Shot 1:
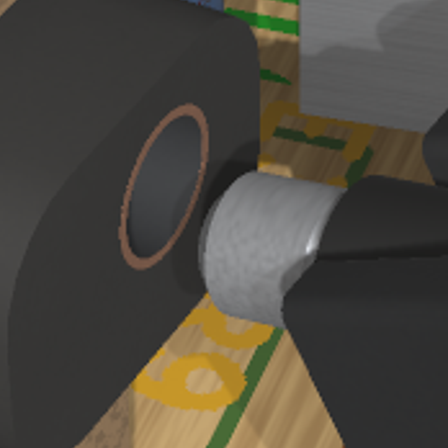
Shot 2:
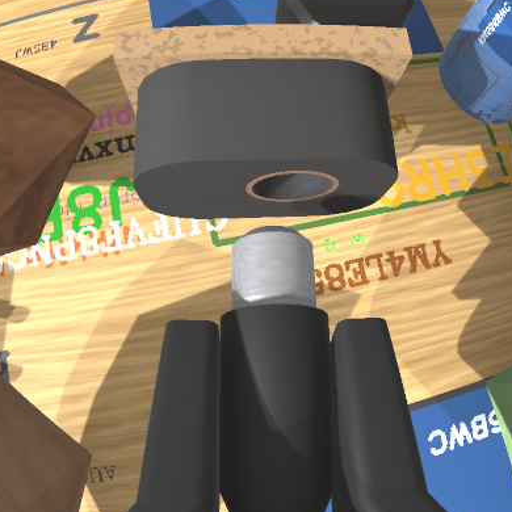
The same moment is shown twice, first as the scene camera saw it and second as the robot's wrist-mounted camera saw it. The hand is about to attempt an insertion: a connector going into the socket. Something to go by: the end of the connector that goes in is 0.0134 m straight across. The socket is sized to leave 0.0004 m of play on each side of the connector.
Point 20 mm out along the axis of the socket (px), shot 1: (358, 256)
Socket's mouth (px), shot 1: (164, 187)

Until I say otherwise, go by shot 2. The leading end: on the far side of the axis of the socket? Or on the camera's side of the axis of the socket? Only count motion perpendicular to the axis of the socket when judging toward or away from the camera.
Camera's side

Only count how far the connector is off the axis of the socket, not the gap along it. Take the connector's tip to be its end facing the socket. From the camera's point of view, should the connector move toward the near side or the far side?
Toward the far side.
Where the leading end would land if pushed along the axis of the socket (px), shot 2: (269, 187)
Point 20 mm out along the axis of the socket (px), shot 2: (299, 303)
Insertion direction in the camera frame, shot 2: [-0.03, -0.96, 0.27]
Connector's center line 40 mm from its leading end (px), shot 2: (277, 487)
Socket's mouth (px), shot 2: (292, 187)

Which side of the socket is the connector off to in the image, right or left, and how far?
Left, 4 mm
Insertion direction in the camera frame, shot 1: [-0.83, -0.31, 0.47]
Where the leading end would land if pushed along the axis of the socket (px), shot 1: (142, 209)
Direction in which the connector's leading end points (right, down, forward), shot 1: [-0.78, -0.17, 0.61]
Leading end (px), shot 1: (227, 239)

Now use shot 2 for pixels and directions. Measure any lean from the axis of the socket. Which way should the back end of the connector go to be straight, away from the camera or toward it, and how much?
Away from the camera, 11 degrees.

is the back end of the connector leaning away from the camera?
no
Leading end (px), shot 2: (271, 237)
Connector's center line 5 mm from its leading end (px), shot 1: (274, 250)
